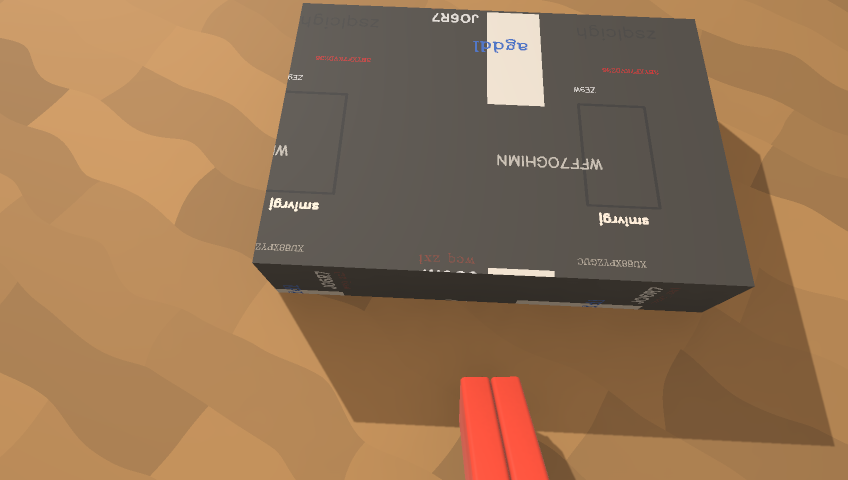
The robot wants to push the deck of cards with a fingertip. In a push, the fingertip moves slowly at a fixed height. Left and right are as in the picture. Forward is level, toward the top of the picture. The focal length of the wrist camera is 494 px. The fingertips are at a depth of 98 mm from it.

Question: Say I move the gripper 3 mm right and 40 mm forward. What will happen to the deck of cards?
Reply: It slides along with almost no turn.
